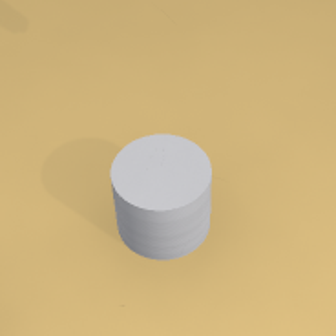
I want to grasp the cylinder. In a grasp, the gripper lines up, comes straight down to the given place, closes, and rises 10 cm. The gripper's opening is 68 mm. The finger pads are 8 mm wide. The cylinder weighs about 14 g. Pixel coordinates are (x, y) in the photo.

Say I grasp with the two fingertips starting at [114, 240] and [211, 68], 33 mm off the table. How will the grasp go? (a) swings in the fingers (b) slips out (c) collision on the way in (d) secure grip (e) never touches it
e
